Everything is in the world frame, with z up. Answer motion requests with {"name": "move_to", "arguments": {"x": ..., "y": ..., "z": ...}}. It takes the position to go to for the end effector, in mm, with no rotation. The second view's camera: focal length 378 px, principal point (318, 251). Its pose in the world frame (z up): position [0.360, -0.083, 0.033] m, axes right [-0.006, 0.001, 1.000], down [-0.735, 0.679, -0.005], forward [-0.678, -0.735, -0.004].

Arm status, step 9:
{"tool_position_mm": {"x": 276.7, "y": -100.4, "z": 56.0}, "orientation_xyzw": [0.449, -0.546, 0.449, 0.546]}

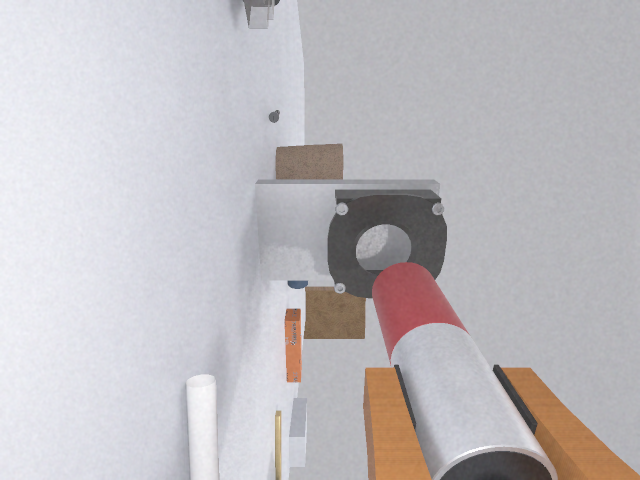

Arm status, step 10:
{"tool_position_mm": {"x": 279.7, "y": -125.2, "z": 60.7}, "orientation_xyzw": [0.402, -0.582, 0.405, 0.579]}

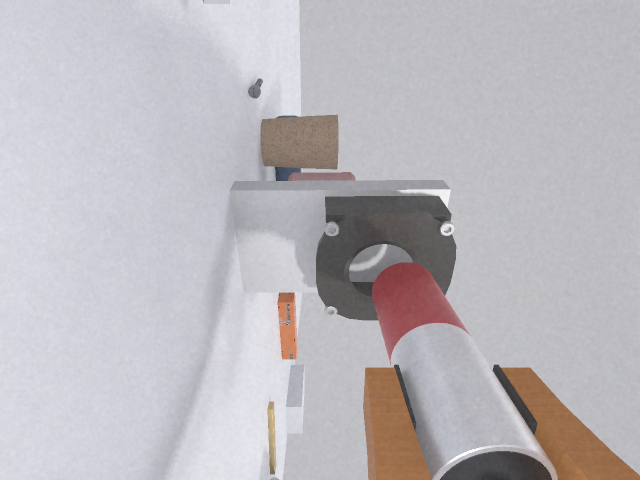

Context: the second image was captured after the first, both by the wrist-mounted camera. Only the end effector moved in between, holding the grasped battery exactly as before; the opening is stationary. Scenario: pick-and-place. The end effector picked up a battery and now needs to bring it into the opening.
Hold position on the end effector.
{"name": "move_to", "arguments": {"x": 279.7, "y": -125.2, "z": 60.7}}
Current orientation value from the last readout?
[0.402, -0.582, 0.405, 0.579]
